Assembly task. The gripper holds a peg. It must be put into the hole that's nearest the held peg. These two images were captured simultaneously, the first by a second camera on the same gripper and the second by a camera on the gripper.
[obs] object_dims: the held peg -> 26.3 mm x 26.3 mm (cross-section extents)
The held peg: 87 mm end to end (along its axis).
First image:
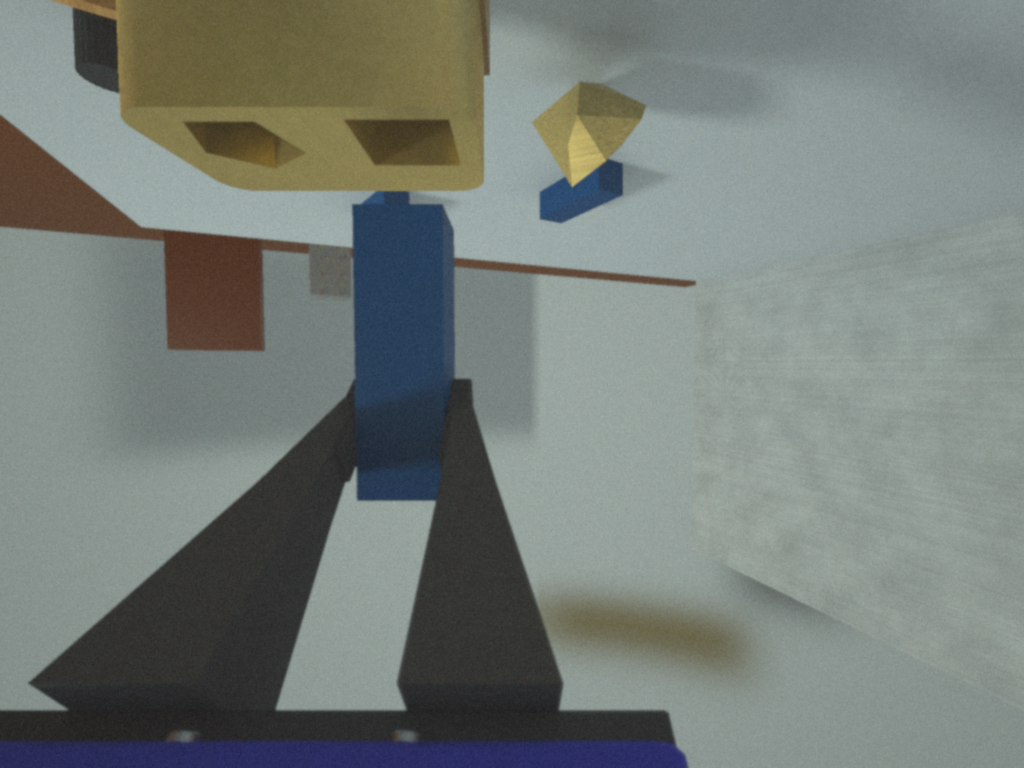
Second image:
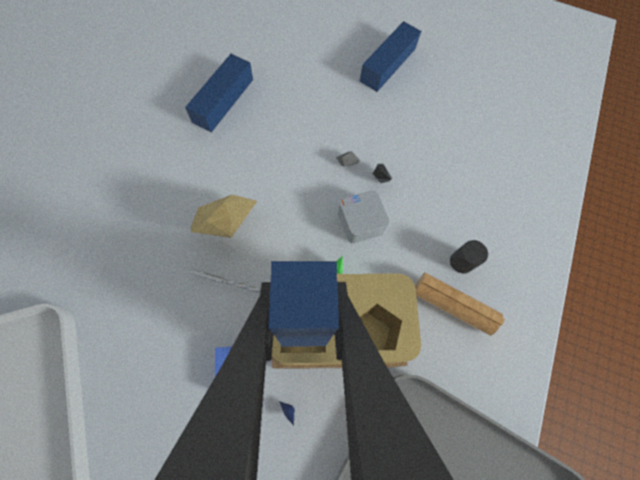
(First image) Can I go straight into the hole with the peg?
Yes. It's lined up and straight, so slide it straight in.
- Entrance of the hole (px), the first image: [408, 145]
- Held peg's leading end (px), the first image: [407, 218]
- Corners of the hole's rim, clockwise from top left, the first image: [343, 119], [449, 119], [461, 165], [375, 165]
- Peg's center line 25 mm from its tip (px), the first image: [408, 297]
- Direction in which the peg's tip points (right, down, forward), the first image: [0.00, -1.00, -0.05]
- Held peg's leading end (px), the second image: [304, 324]
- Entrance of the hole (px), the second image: [303, 329]
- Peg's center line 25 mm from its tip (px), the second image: [304, 317]
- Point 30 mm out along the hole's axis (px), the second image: [303, 323]
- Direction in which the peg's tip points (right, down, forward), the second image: [-0.04, 0.34, 0.94]
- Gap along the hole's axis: 22.6 mm
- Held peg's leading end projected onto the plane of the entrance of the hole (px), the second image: [304, 328]
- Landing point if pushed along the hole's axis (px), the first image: [407, 146]
